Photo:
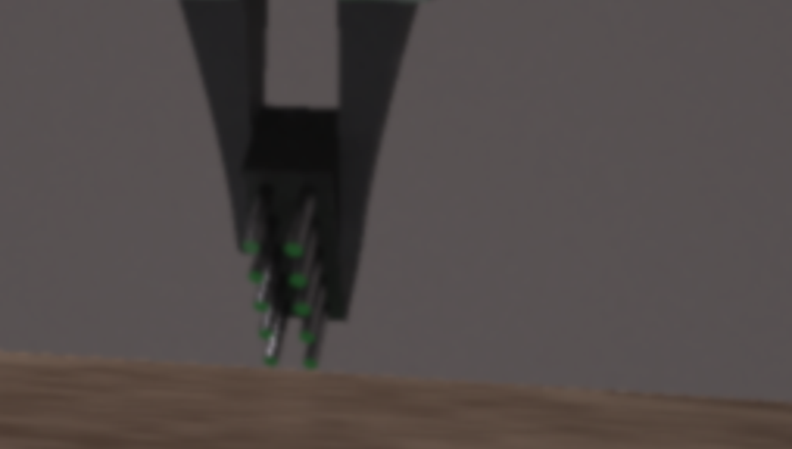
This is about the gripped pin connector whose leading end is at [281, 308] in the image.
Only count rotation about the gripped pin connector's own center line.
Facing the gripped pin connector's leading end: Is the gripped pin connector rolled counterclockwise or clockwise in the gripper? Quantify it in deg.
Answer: 1° clockwise
